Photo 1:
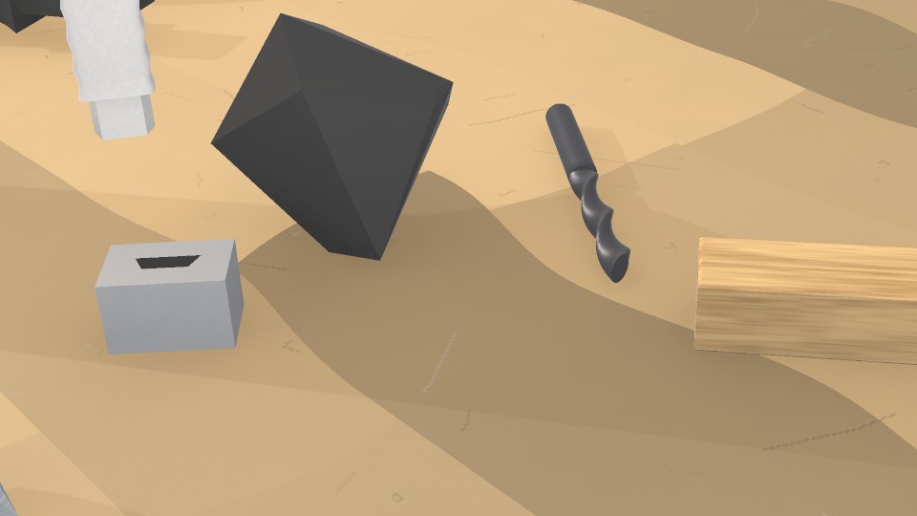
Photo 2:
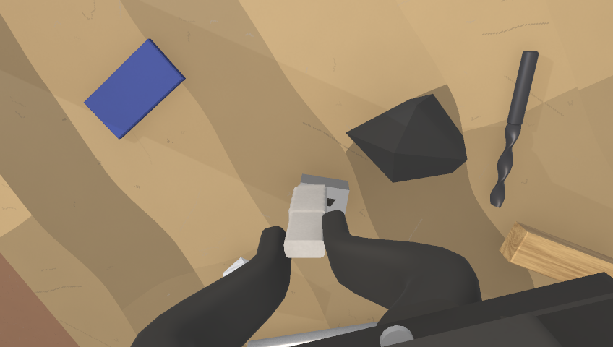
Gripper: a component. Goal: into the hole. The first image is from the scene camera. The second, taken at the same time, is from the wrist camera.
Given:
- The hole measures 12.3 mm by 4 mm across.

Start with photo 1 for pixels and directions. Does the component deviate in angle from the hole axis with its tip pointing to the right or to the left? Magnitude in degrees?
0°

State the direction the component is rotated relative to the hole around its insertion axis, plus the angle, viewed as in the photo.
counterclockwise, 10°

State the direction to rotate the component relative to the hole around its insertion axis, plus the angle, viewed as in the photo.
clockwise, 10°

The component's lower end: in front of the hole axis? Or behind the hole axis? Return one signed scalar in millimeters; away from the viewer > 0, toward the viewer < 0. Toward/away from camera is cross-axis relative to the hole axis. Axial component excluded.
13.7

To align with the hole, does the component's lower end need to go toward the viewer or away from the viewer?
Toward

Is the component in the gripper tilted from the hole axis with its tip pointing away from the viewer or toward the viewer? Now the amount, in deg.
0°

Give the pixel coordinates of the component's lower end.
[125, 134]

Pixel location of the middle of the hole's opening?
[166, 262]

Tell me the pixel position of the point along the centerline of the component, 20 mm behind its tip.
[106, 32]

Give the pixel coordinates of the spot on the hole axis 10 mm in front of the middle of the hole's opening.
[158, 215]

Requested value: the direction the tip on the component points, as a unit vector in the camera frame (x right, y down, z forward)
[0.04, 0.86, 0.51]

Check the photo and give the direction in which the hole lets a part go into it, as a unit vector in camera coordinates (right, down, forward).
[0.04, 0.86, 0.51]

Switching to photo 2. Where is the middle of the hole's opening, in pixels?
[322, 201]

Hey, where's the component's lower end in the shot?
[311, 188]

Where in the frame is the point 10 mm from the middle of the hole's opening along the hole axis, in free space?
[322, 208]

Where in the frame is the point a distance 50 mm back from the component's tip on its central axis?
[305, 238]

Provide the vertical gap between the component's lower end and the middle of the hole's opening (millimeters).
20.7 mm

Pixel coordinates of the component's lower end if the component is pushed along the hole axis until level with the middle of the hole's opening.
[313, 174]

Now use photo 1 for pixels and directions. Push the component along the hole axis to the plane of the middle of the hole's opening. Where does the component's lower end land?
[143, 231]

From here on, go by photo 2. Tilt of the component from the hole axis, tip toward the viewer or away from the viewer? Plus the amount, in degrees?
0°

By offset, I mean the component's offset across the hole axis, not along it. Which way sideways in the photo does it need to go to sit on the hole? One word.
right

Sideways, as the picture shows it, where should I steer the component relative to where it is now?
Further right
